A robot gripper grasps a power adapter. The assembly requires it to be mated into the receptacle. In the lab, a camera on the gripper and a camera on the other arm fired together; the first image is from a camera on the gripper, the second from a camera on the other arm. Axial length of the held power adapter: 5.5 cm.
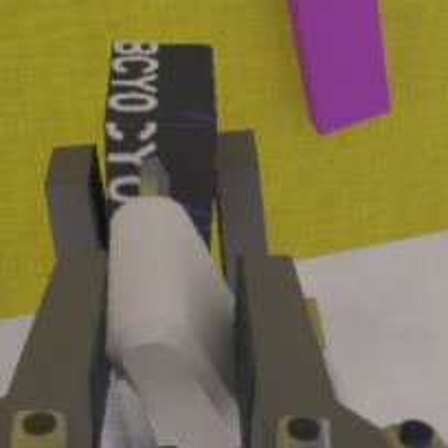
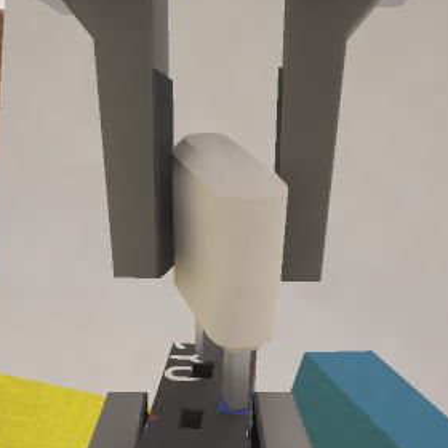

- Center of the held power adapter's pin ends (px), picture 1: (175, 204)
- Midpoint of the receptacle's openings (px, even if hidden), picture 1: (152, 222)
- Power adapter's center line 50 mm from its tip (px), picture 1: (181, 382)
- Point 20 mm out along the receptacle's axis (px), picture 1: (150, 282)
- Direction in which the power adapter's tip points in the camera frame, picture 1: [-0.03, -0.68, 0.74]
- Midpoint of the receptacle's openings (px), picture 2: (197, 392)
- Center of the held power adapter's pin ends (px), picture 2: (219, 379)
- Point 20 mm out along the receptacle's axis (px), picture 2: (196, 319)
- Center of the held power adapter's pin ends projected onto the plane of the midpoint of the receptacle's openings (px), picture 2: (219, 381)
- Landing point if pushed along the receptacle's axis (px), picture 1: (175, 202)

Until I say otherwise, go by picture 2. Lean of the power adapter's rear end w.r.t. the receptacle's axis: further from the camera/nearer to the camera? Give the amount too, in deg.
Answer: Nearer, 3°

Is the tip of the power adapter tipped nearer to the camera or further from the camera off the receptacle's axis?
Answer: Further

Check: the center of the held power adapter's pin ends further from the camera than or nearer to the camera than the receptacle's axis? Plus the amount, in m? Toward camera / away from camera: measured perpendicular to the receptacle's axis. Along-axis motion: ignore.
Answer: Further, 0.0052 m

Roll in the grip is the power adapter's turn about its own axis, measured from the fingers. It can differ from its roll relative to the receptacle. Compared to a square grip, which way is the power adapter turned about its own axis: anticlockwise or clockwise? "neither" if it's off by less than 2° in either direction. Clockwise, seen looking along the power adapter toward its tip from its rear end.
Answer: Anticlockwise

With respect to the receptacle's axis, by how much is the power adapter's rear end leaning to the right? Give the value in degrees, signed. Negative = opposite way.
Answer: 1

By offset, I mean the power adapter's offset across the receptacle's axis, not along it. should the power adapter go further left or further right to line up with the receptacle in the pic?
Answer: further left

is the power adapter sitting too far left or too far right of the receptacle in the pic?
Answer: too far right

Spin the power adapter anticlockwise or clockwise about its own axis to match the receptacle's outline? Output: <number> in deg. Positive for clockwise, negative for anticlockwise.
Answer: 24

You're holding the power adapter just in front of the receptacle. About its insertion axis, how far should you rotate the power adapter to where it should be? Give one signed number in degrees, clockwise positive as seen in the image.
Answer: +24°

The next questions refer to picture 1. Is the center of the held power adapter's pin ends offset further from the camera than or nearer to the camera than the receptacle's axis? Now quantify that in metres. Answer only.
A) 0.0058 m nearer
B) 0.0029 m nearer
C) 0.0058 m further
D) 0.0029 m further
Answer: A

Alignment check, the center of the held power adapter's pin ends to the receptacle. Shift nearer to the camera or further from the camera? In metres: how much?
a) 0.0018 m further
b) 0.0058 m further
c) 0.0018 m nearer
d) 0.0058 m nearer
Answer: b
